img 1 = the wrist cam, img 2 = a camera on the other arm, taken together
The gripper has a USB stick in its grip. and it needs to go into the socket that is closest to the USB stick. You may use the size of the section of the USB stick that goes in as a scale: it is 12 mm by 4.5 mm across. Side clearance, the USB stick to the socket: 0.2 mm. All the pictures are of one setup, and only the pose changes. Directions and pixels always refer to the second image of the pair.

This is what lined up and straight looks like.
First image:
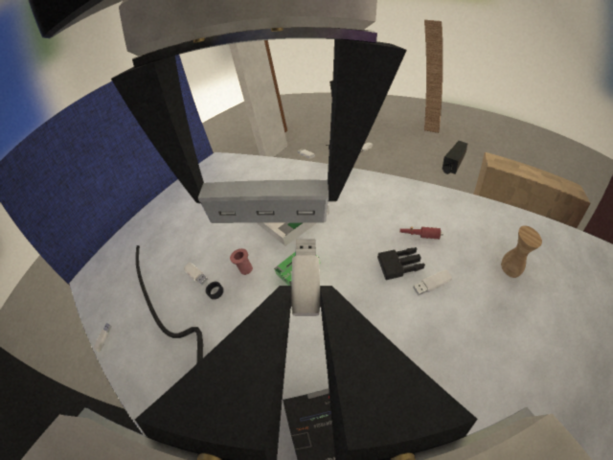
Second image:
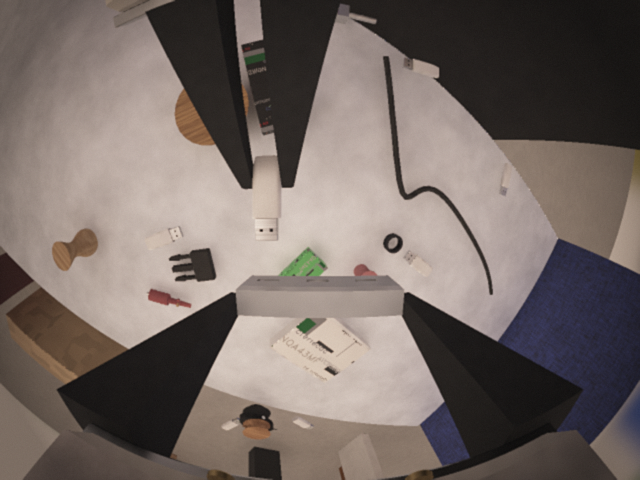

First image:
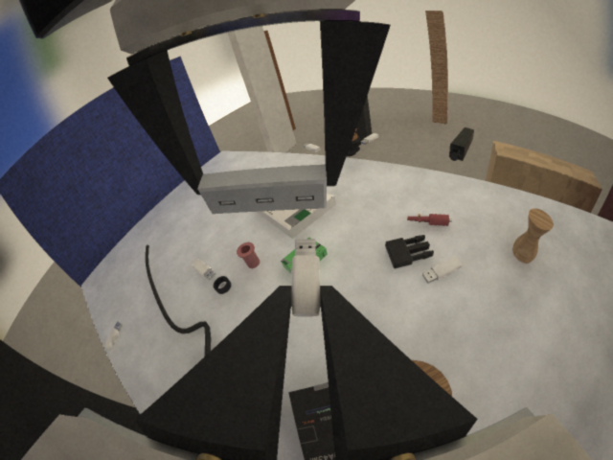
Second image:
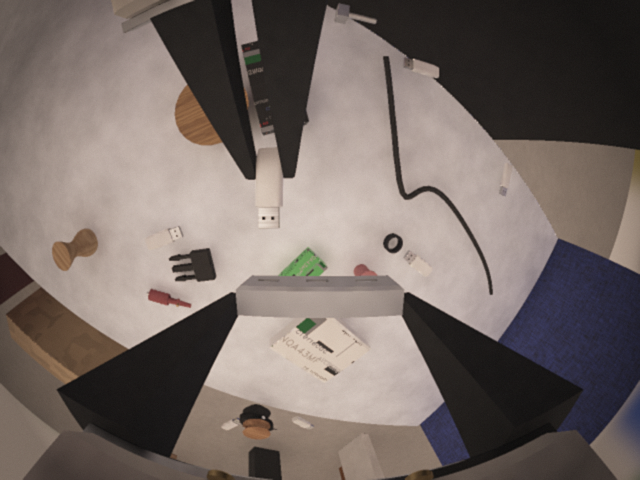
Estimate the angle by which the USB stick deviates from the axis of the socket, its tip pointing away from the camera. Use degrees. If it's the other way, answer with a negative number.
-1
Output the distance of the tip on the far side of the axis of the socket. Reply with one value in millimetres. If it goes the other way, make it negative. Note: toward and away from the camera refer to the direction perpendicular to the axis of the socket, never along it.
6.2
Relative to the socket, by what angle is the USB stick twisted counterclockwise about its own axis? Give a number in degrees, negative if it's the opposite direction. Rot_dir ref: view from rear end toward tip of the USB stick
-2
